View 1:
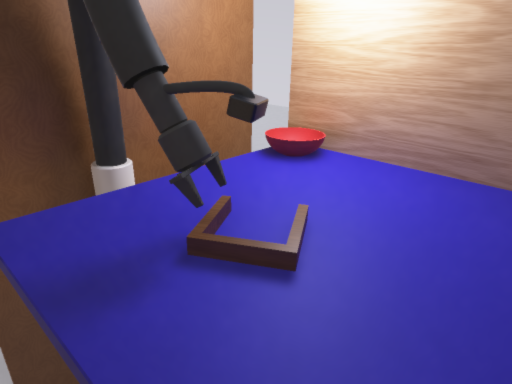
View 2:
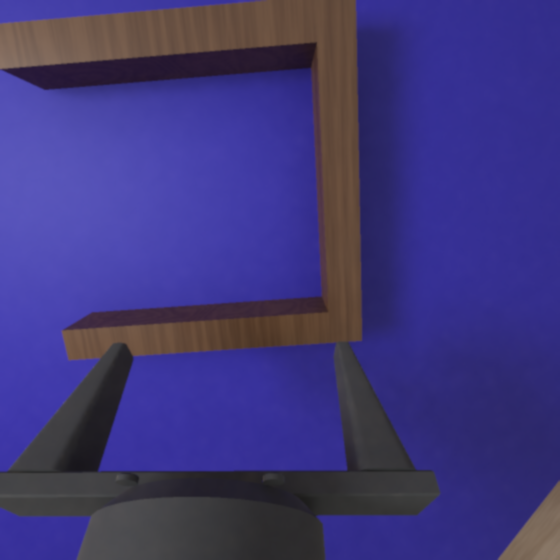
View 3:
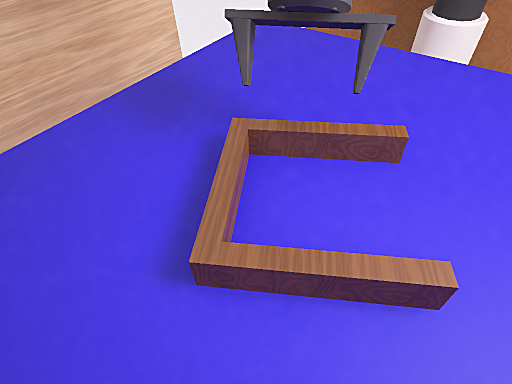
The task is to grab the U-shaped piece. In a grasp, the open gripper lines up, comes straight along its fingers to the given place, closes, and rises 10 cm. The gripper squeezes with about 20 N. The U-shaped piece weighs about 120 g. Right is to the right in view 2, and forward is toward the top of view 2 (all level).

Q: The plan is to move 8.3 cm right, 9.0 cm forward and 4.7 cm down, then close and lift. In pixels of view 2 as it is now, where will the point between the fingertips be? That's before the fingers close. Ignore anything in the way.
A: (421, 124)

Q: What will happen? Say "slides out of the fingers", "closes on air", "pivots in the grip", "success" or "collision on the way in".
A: collision on the way in

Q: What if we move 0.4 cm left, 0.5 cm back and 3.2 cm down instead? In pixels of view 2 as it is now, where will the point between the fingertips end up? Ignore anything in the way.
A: (234, 331)

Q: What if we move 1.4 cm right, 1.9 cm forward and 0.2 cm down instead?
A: (268, 302)
